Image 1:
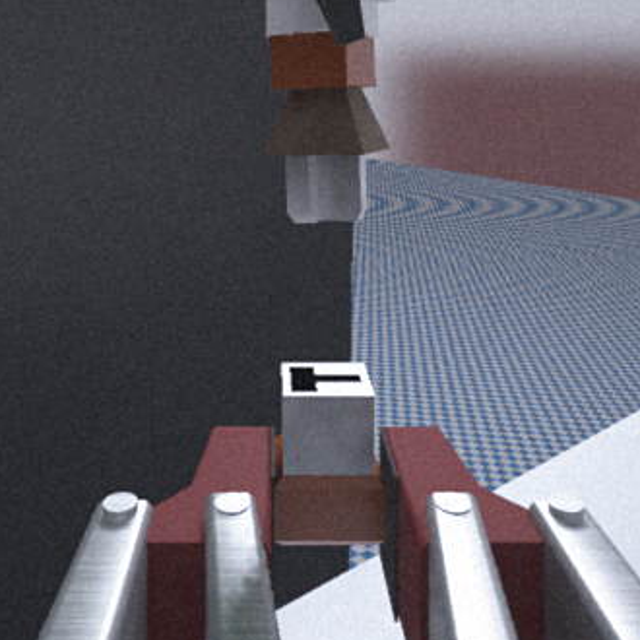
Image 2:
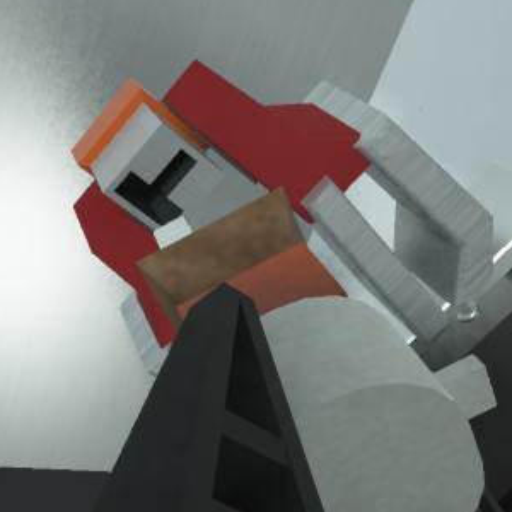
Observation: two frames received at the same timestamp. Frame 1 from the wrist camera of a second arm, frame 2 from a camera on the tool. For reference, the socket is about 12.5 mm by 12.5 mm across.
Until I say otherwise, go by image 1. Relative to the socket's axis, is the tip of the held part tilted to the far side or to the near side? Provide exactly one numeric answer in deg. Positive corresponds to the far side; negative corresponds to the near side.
-1

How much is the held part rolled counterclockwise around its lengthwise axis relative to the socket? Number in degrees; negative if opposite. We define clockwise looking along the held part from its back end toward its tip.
-22

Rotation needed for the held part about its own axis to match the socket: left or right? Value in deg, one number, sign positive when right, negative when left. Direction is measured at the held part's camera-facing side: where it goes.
22

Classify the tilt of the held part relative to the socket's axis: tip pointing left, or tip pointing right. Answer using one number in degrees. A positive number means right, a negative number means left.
2

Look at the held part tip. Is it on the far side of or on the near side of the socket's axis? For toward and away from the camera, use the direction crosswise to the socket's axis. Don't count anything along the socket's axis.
far side
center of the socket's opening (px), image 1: (325, 378)
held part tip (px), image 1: (331, 219)
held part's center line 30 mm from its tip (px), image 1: (324, 52)
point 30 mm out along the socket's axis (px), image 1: (325, 206)
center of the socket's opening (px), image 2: (164, 183)
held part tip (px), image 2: (210, 239)
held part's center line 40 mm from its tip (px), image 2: (342, 456)
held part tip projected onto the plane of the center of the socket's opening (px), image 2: (158, 168)
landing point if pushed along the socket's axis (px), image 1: (332, 373)
